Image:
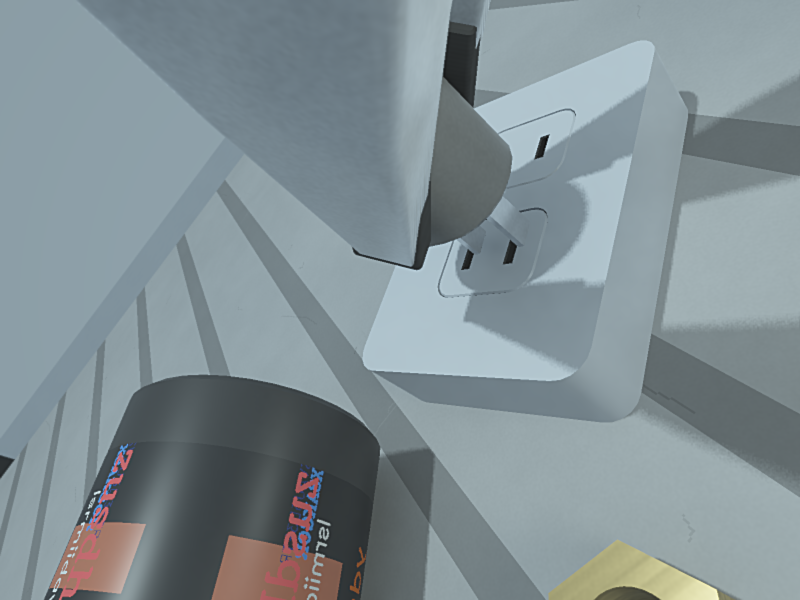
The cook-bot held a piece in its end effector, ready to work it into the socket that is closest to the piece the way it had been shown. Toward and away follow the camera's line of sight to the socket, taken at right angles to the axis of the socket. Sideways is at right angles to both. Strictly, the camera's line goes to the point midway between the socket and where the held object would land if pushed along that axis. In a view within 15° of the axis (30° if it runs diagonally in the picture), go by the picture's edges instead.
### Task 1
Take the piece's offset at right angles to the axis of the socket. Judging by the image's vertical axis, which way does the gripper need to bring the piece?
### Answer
Down
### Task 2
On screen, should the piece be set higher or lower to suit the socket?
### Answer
lower
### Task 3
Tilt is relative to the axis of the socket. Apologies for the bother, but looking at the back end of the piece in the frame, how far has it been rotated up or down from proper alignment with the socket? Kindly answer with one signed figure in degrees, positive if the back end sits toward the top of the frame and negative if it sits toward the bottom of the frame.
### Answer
-3°
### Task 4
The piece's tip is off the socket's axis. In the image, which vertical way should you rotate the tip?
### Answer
Down
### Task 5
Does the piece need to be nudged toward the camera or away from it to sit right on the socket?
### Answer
Away from it
